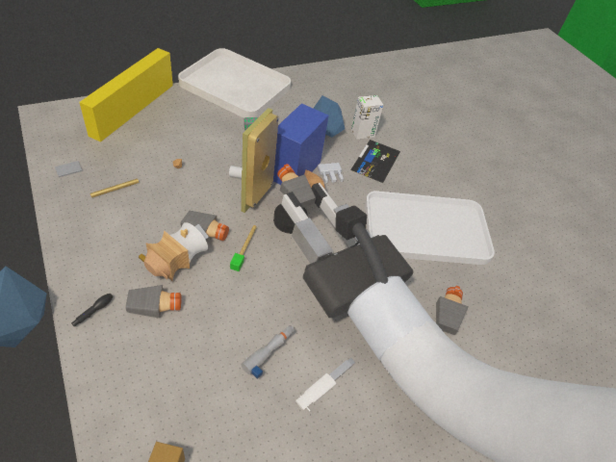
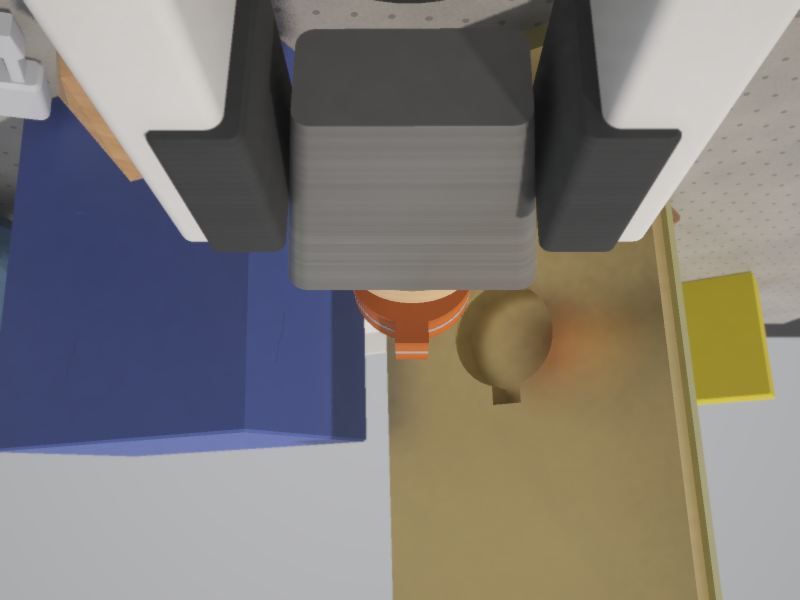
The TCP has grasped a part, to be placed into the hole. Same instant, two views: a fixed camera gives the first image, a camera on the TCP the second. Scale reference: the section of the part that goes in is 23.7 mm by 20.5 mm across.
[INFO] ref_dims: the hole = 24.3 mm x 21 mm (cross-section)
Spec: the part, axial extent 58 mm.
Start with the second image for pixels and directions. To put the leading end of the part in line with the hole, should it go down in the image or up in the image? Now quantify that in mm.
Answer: Down, 1.8 mm
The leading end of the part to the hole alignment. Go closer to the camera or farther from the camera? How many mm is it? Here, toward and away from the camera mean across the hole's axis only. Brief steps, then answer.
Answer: The second image: tip at (411, 287), hole at (502, 334)
The first image: tip at (284, 171), hole at (265, 163)
Let g be the gap along the axis, d the offset away from the second image's camera, and s the offset downward in the second image
s ≈ -1.8 mm
In the second image it looks 17.8 mm out along the axis: 0.43 g + 0.9 d + 0.01 s = 17.8
In the first image it looks 26.2 mm out along the axis: 0.94 g + 0.32 d - 0.1 s = 26.2
Solving: g = 25.0 mm, d = 7.8 mm
=> Closer, 7.8 mm
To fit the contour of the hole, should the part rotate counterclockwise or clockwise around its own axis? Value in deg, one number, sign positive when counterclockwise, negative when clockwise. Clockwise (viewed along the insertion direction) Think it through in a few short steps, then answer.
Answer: Across its tip, its midline runs from (357, 287) to (466, 287)
Matched to the hole, that would run from (357, 287) to (466, 287)
So it's rolled about 0°
=> 0
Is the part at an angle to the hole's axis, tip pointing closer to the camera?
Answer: No
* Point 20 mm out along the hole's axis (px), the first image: (278, 169)
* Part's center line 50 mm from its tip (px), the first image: (303, 198)
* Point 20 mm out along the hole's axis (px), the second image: (456, 316)
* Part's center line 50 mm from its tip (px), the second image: (412, 124)
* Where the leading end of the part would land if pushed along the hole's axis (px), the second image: (473, 313)
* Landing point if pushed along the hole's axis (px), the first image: (267, 163)
